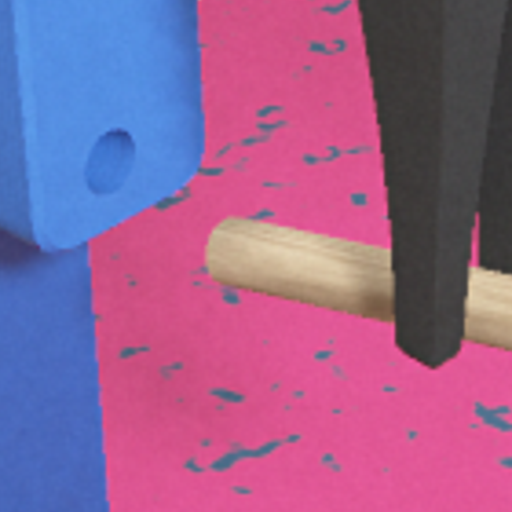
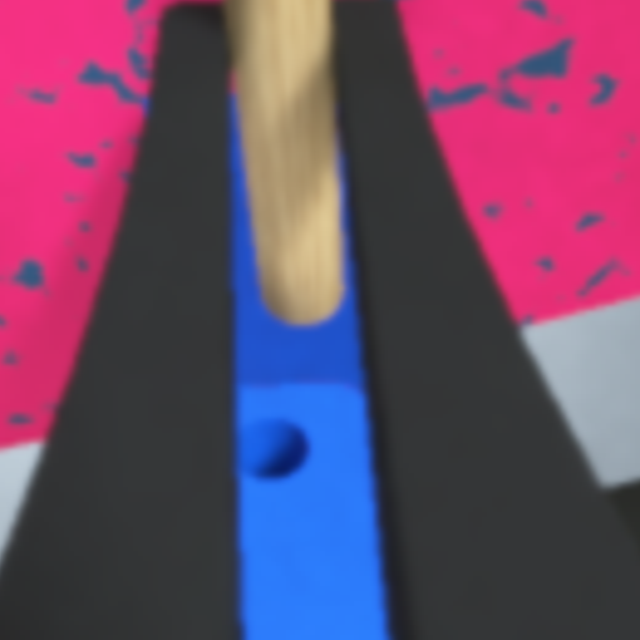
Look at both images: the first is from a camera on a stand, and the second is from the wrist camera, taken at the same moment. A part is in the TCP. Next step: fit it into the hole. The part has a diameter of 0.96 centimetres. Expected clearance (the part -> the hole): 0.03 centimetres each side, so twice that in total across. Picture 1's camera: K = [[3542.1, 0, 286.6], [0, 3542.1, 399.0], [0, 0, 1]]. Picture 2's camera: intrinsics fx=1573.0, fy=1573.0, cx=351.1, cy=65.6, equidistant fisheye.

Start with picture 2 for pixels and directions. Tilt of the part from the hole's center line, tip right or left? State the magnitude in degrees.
1° right
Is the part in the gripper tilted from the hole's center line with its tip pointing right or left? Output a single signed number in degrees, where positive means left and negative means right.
-1
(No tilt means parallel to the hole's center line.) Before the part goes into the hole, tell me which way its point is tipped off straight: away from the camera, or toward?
Away
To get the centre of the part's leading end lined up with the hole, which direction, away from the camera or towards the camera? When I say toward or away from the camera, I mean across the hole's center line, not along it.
towards
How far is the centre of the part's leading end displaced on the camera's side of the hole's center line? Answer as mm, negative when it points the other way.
-1.5
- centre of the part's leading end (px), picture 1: (230, 251)
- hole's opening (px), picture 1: (110, 162)
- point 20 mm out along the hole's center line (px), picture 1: (209, 206)
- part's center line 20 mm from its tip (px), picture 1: (336, 274)
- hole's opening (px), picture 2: (270, 448)
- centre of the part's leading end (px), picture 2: (302, 289)
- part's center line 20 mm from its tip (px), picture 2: (293, 190)
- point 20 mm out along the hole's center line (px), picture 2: (262, 350)
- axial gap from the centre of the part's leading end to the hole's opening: 28.8 mm
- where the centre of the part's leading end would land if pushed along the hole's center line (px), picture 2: (309, 437)
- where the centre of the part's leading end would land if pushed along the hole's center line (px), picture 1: (85, 185)
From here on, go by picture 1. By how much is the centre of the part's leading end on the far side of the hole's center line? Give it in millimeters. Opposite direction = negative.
-2.9
